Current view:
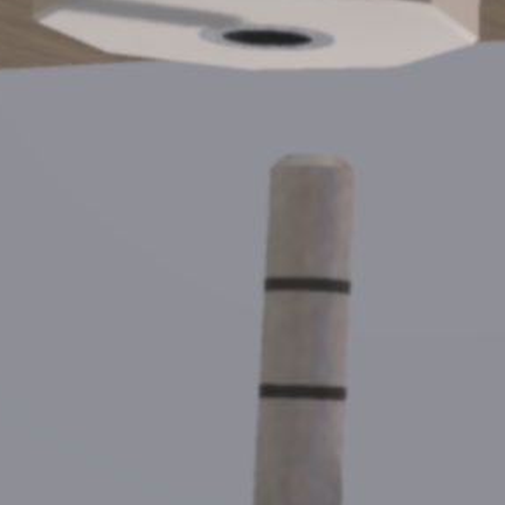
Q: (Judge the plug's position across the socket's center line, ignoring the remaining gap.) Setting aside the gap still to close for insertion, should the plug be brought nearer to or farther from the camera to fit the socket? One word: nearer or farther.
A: farther
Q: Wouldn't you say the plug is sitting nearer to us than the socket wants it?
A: Yes
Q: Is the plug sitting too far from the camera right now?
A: No
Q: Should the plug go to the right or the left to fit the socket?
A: It should go to the left.
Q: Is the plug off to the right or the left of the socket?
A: It's off to the right.
